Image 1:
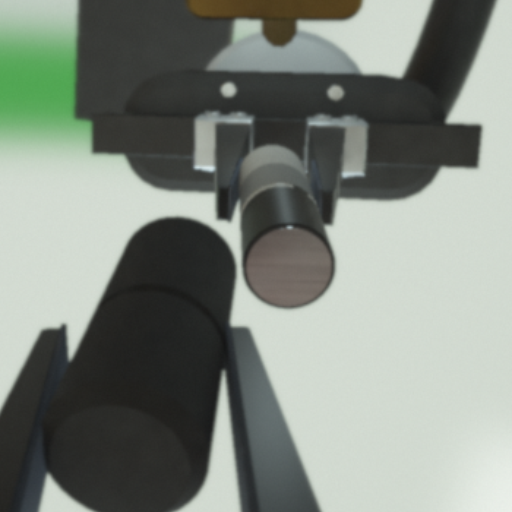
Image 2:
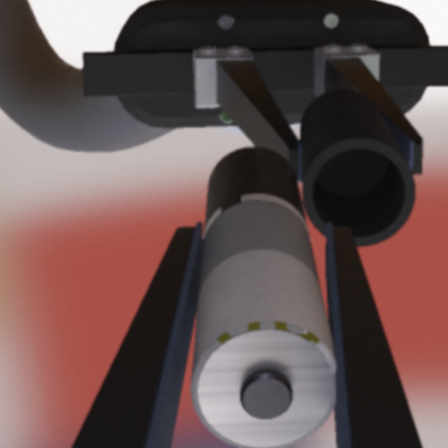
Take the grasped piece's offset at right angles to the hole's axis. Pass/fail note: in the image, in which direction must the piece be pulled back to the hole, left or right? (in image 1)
Left
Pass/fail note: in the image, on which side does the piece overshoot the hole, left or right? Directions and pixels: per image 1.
Right
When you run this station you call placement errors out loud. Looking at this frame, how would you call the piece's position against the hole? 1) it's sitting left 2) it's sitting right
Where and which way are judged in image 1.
2
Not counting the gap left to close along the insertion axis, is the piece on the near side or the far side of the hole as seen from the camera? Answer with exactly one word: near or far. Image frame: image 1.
near
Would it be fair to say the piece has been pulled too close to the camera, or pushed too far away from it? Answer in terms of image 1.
pulled
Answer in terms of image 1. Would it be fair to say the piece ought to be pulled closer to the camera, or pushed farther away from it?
pushed
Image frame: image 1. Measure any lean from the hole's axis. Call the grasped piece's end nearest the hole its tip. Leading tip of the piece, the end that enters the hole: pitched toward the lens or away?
Toward the lens
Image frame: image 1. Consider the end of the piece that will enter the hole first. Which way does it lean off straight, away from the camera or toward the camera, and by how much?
Toward the camera, 4.6°
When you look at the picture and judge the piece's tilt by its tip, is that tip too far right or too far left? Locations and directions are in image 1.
The tip is too far right.
